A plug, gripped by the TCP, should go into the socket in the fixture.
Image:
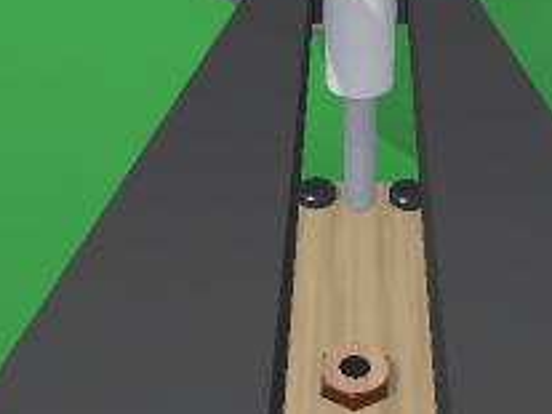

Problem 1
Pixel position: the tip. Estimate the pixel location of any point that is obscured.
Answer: (360, 205)
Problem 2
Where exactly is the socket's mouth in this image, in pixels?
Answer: (354, 367)
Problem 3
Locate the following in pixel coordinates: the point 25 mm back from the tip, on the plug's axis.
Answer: (360, 30)
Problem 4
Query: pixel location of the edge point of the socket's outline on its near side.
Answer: (354, 378)
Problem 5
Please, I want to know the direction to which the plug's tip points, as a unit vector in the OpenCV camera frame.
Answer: [0.00, 0.93, 0.37]
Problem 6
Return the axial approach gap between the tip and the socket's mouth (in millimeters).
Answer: 27.1 mm
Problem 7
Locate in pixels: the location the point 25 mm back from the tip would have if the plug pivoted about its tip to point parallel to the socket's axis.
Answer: (365, 34)
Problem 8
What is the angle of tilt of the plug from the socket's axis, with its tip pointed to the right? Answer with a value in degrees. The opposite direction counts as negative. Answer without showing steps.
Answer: 1.6
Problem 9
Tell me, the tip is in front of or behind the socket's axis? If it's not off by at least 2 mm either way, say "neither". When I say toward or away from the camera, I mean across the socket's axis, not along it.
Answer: neither
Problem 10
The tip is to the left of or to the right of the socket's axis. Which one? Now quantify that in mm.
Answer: 0.0 mm
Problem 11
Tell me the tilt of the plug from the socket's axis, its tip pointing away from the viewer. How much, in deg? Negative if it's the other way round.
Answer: -2.4
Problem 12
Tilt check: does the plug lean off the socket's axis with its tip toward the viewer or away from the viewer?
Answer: toward
